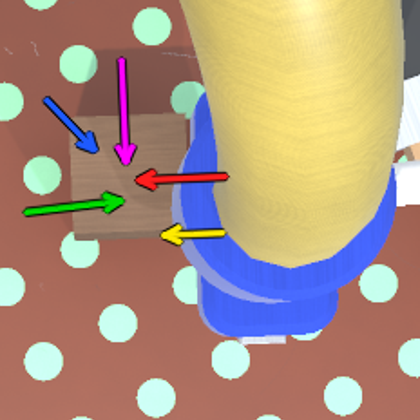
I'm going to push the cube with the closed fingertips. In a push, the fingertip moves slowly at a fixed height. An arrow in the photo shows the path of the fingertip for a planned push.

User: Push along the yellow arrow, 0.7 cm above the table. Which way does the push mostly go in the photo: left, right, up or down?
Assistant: left

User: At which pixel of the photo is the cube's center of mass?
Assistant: (127, 179)

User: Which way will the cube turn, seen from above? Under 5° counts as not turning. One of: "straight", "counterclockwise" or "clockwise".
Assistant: clockwise
